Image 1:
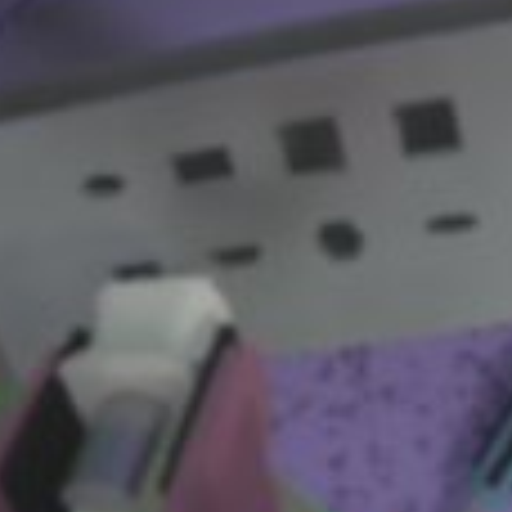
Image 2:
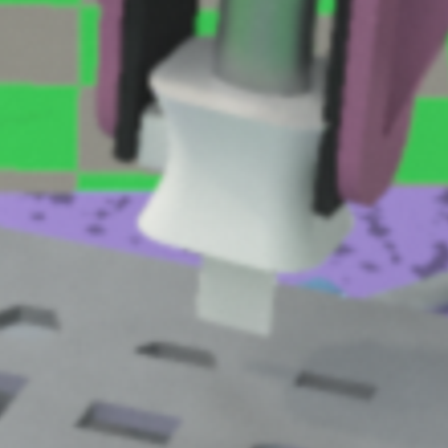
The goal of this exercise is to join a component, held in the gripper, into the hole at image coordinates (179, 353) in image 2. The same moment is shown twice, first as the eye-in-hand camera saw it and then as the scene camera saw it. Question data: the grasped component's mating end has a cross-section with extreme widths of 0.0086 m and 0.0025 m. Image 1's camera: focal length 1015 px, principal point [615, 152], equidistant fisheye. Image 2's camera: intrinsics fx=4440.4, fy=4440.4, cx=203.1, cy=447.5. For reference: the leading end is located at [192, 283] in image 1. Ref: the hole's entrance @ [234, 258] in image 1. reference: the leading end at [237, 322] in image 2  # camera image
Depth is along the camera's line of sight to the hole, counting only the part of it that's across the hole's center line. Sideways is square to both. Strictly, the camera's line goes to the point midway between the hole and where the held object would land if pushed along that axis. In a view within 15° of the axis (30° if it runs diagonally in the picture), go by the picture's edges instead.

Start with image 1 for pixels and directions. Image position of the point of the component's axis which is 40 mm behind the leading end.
[110, 466]

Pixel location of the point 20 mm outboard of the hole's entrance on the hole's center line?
[203, 334]

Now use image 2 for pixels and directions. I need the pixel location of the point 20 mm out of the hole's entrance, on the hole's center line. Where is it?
[187, 190]

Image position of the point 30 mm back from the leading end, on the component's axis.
[262, 71]

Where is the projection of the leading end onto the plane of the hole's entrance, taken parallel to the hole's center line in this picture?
[234, 363]

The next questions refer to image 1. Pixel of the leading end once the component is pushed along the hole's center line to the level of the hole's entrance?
[200, 265]

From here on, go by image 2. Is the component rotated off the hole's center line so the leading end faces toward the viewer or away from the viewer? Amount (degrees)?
Toward, 0.8°

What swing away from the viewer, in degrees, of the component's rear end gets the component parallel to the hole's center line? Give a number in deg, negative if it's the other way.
-0.8

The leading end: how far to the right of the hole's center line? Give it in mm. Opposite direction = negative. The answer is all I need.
+6.1

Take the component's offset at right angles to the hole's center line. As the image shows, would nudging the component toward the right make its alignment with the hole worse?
Yes
